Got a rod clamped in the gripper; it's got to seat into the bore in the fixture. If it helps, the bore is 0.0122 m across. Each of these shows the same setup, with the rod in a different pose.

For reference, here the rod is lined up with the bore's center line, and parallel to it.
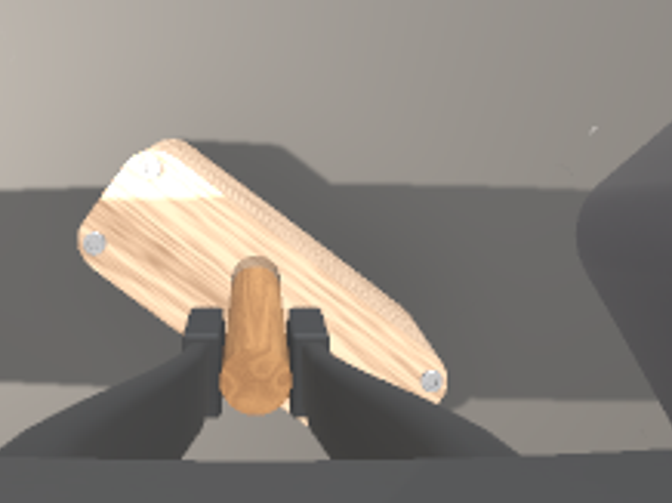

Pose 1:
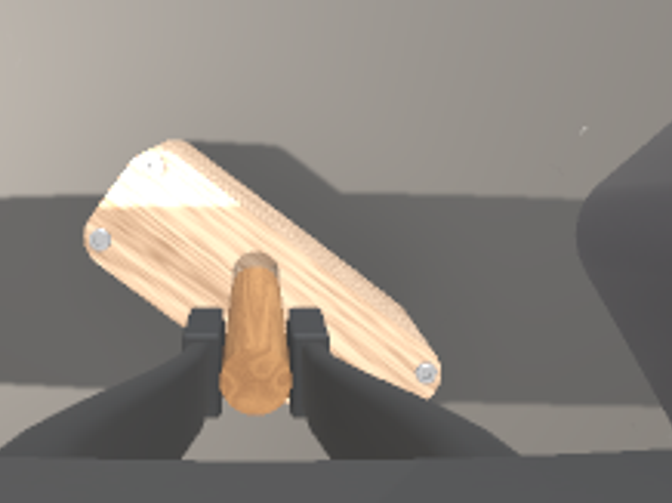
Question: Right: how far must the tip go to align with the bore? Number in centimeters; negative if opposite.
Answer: 0.01
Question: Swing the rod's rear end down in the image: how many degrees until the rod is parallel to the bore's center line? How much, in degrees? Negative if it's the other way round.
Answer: 0

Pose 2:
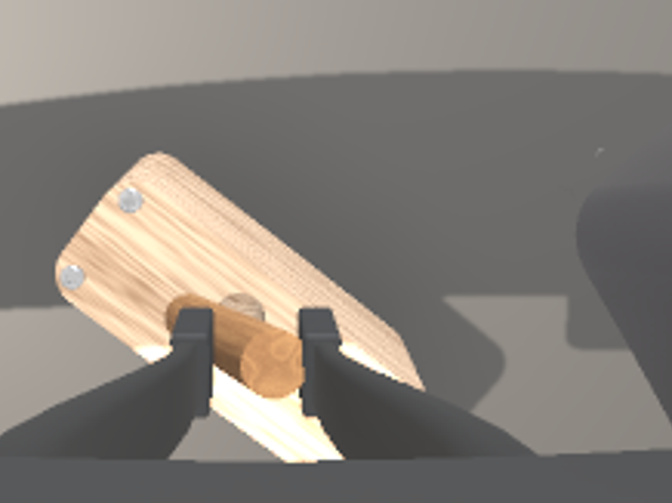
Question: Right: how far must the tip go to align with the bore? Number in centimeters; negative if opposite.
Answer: 1.18
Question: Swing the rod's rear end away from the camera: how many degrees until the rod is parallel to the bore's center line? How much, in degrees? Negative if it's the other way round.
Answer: 13

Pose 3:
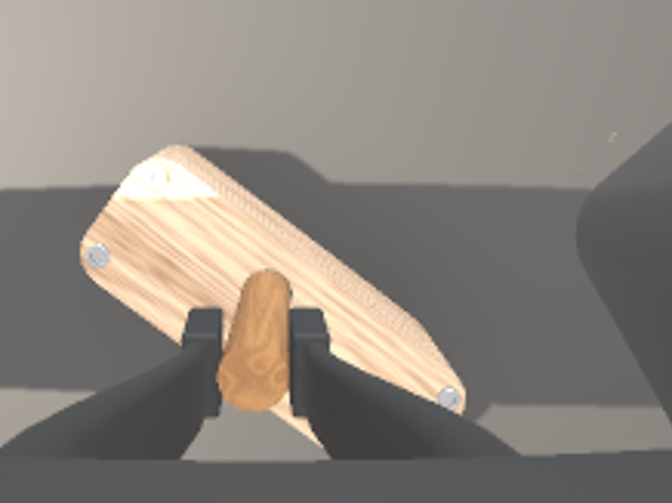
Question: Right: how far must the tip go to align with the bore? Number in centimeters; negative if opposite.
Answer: 0.03
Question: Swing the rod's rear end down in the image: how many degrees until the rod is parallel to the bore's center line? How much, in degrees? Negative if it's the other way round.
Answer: 2

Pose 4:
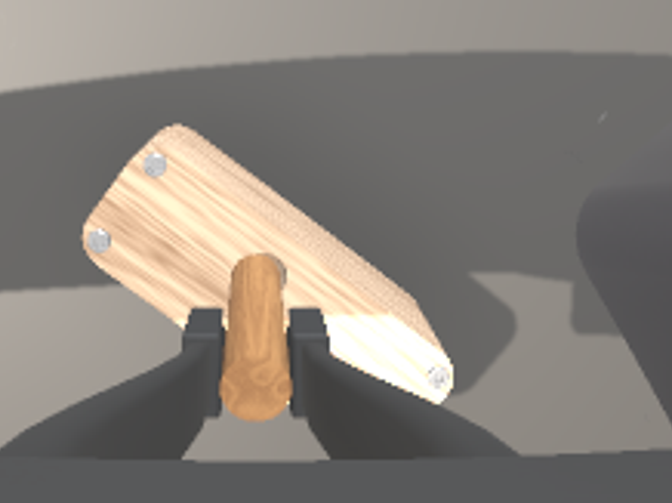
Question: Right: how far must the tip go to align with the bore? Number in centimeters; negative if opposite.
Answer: 0.16
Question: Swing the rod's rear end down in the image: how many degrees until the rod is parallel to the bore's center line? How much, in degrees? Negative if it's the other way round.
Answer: 0

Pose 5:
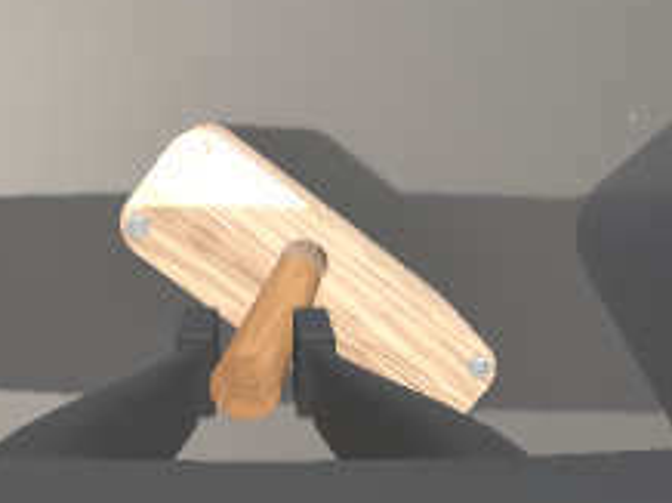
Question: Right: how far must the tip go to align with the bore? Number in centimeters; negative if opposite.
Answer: 0.21
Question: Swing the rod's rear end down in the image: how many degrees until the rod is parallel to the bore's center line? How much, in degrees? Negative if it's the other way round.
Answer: -3

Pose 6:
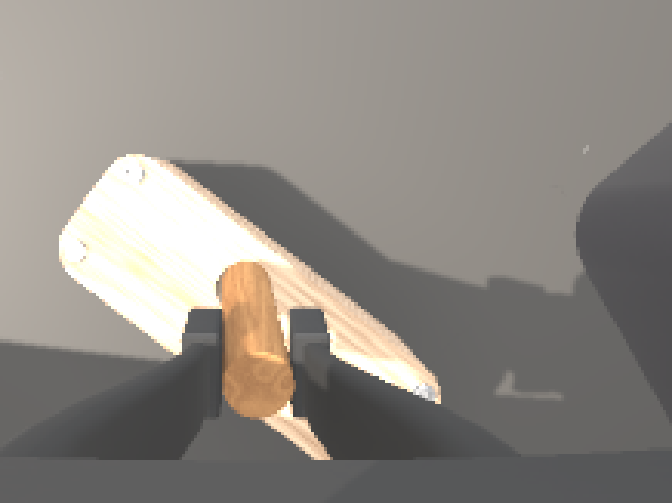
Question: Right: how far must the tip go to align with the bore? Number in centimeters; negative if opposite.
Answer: -0.15
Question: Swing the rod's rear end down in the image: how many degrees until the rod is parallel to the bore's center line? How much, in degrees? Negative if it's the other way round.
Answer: -7

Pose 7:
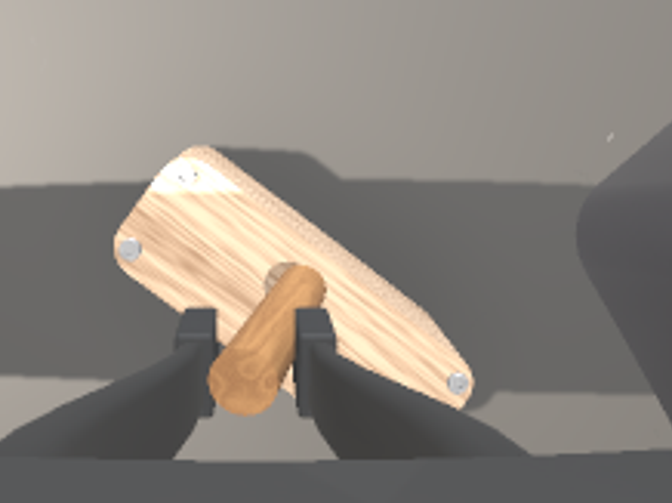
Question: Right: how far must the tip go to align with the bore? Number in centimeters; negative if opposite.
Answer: -0.26
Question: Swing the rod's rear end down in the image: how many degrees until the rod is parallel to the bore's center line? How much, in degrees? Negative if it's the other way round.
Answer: -1
